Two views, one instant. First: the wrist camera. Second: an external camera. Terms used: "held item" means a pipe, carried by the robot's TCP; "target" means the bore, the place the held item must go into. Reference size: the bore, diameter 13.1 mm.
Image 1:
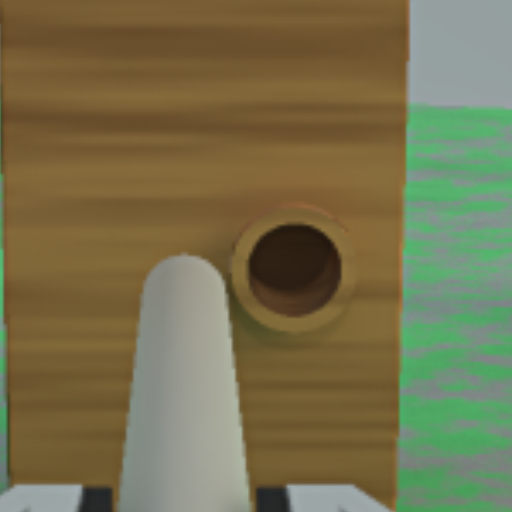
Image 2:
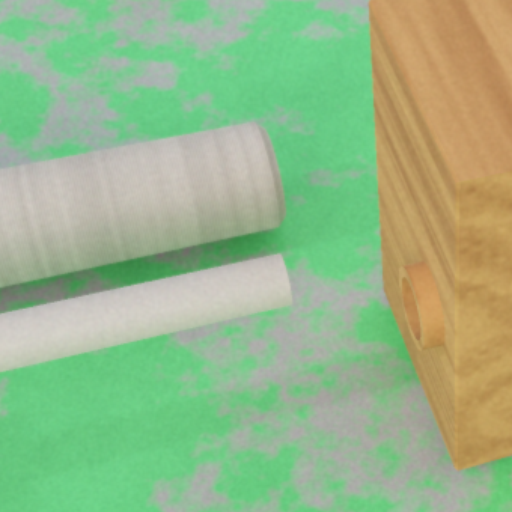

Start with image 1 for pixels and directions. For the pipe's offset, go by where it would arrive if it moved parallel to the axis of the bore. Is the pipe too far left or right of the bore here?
left
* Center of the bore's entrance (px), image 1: [294, 270]
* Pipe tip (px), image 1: [184, 296]
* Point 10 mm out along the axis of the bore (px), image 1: [298, 283]
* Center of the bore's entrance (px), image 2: [411, 308]
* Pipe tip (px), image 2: [285, 279]
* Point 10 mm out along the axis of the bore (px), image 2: [361, 320]
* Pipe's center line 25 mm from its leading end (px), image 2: [156, 308]
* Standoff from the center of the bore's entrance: 2.13 cm
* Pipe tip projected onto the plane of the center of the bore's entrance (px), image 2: [389, 256]
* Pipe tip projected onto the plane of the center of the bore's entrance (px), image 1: [184, 267]
